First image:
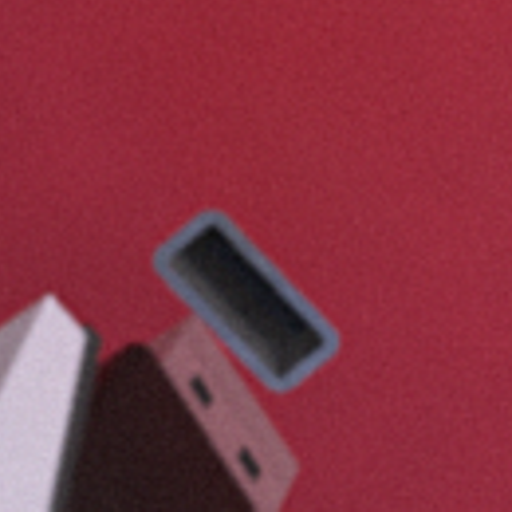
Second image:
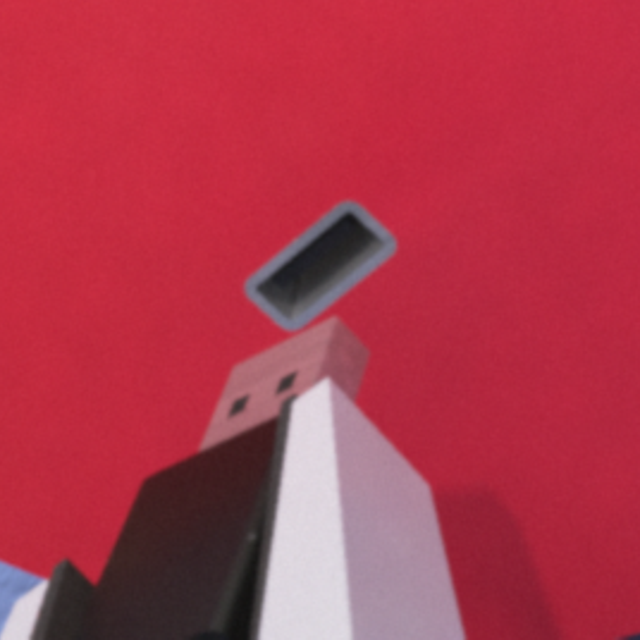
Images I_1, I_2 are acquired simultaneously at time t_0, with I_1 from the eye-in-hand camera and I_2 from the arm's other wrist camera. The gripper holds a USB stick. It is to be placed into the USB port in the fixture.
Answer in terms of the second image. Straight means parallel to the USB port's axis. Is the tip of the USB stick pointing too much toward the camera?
Yes

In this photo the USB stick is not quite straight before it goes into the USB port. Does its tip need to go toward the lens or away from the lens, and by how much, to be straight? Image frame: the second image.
Away from the lens, 10°

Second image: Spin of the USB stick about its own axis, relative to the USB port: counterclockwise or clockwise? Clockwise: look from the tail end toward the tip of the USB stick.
Clockwise

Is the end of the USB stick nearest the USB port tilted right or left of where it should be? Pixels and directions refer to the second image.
right
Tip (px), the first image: (222, 405)
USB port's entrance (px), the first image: (246, 301)
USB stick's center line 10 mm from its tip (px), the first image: (177, 478)
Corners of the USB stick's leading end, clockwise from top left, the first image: (144, 345), (197, 309), (301, 467), (247, 502)
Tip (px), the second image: (301, 358)
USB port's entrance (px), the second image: (319, 266)
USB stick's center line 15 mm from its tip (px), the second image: (244, 515)
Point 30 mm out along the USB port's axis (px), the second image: (268, 521)
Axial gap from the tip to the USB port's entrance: 13 mm
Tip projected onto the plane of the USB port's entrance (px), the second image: (319, 266)
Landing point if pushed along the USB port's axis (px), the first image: (246, 301)
